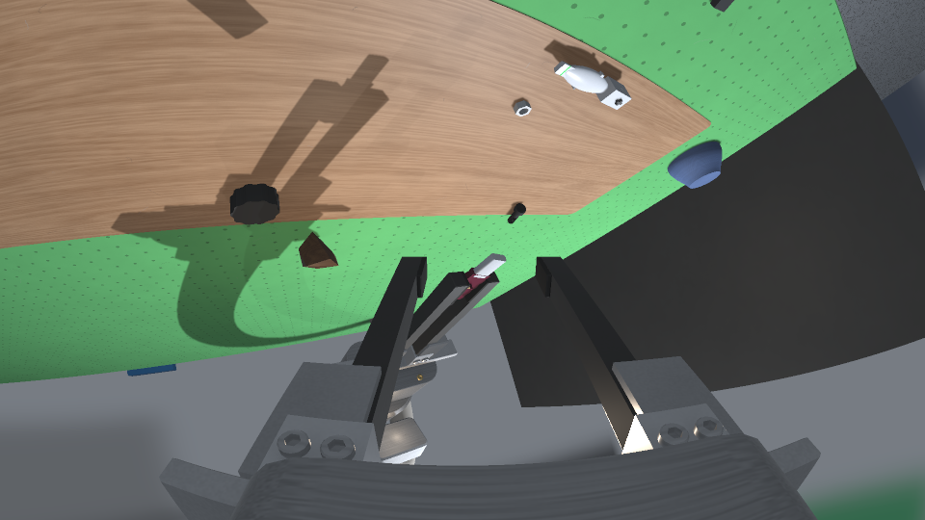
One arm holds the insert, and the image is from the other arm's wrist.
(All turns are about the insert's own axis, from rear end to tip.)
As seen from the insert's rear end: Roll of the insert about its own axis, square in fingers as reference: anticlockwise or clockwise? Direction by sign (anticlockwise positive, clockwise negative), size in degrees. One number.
12
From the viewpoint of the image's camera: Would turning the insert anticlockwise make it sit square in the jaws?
yes
